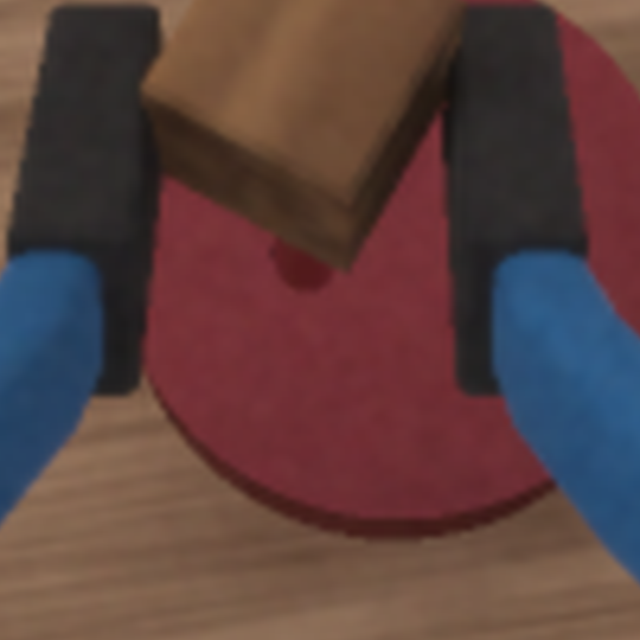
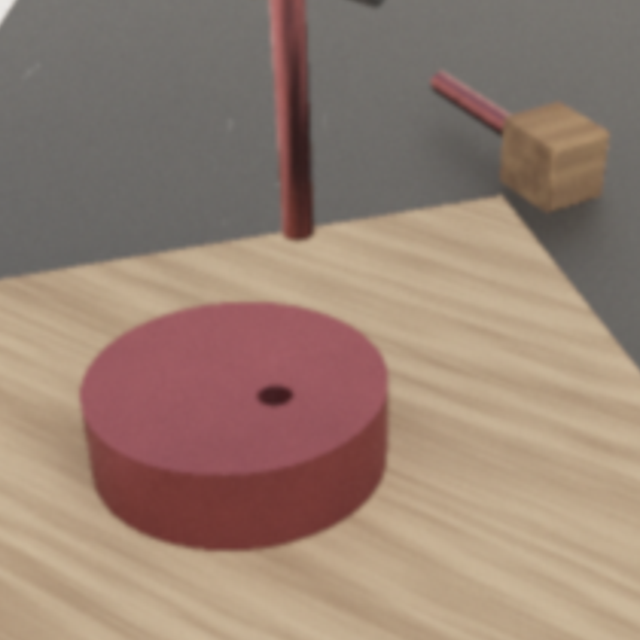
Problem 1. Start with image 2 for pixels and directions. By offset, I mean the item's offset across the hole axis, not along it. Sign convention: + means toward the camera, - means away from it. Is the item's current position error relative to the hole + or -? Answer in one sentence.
The error is -.
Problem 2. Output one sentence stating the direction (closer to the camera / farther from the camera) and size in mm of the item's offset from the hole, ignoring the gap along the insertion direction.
The item is 3.8 mm farther from the camera.
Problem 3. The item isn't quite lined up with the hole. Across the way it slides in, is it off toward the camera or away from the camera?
away
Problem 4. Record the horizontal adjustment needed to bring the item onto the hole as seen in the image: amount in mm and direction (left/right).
4.0 mm left
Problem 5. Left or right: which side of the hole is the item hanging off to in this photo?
right
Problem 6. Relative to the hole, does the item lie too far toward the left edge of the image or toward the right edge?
It lies too far toward the right edge.
